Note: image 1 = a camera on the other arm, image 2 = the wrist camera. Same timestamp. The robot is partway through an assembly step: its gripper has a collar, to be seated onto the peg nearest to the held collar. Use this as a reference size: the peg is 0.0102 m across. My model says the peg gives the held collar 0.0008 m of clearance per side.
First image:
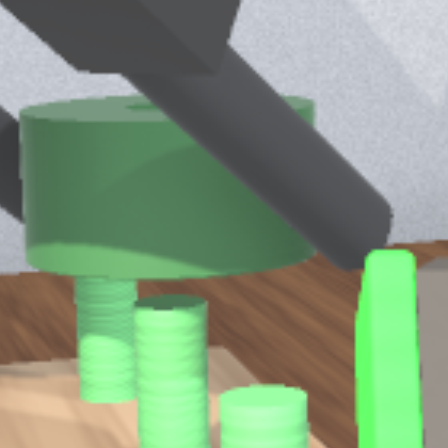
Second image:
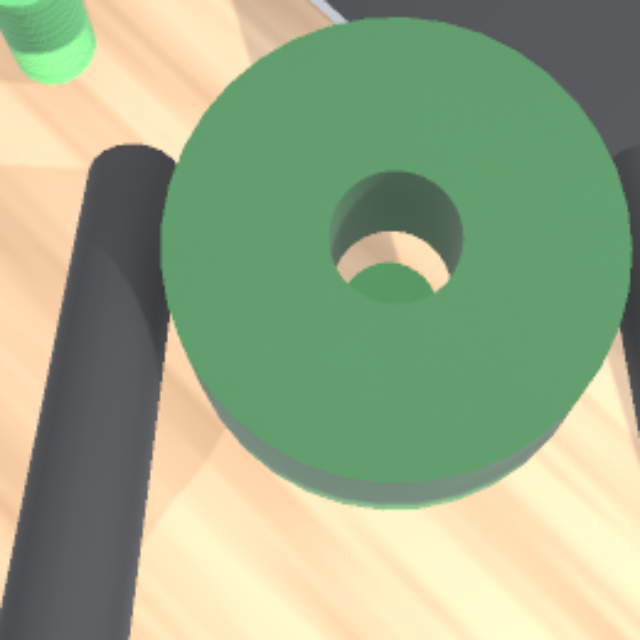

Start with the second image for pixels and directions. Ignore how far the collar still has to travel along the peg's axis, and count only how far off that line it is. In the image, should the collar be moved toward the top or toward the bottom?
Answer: Bottom
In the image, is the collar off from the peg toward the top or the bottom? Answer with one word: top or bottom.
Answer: top
